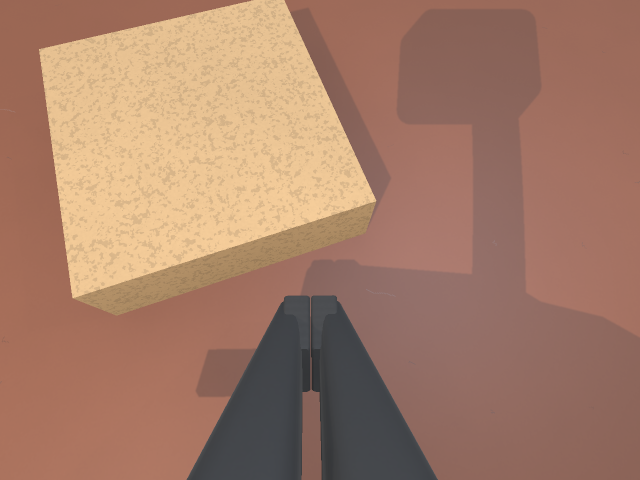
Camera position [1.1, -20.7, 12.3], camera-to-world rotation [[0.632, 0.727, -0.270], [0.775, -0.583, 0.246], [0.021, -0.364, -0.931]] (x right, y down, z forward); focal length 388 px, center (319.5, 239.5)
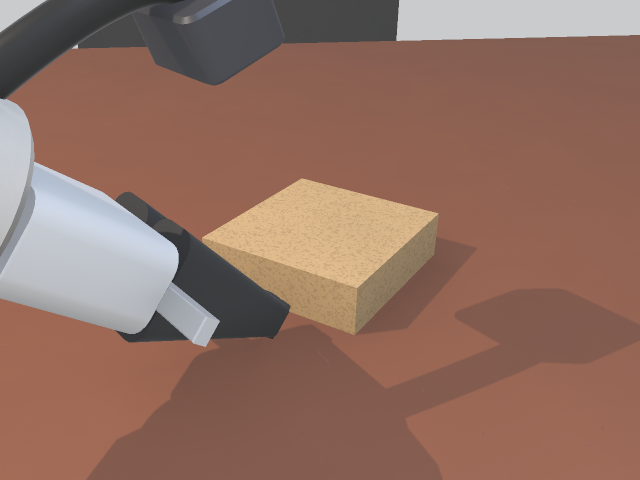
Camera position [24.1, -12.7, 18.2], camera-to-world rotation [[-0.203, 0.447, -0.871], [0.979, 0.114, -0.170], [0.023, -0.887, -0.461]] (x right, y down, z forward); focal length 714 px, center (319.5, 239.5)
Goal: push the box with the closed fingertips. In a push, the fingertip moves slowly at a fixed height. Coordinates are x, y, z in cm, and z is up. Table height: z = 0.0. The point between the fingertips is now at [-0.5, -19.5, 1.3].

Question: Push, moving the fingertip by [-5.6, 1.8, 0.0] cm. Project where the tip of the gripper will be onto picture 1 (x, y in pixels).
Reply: [248, 152]

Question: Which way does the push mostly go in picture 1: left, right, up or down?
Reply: up

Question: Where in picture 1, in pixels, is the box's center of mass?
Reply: [205, 142]

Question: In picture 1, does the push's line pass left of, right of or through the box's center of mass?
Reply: Right of it

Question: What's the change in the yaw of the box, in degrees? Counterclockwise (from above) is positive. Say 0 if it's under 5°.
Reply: 10

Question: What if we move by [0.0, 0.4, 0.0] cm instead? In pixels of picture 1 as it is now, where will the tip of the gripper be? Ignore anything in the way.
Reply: [320, 308]
